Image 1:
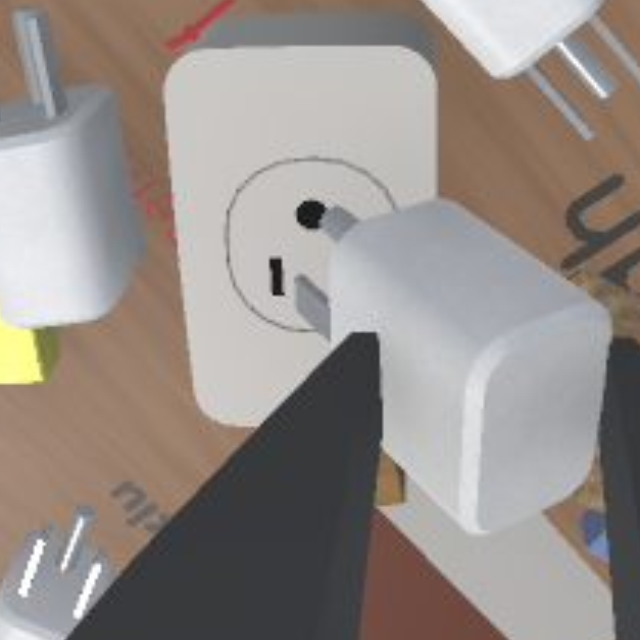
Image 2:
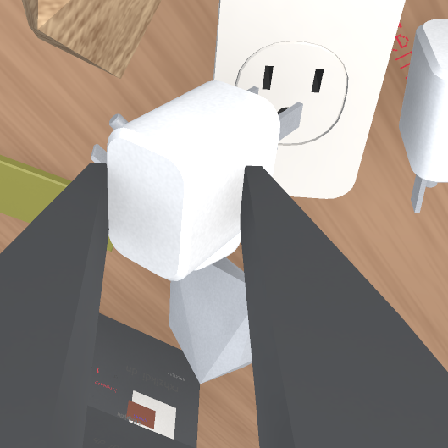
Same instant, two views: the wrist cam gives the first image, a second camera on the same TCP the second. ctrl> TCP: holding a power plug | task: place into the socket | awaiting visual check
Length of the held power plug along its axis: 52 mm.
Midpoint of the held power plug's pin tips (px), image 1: [332, 252]
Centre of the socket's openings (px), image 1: [313, 248]
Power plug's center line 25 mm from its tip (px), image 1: [422, 327]
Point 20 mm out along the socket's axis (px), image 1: [301, 301]
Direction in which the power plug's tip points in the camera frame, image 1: [-0.60, -0.54, 0.60]
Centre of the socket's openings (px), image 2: [289, 96]
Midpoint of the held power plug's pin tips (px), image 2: [274, 124]
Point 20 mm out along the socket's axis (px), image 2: [294, 141]
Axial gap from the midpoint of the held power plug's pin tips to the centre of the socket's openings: 8.6 mm
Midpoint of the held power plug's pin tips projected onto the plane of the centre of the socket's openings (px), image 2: [272, 105]
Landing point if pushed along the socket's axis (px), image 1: [337, 230]

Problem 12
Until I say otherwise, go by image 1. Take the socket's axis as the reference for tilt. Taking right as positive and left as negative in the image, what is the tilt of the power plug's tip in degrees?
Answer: -35°

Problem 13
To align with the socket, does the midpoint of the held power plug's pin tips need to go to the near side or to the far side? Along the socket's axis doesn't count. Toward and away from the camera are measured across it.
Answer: Far side
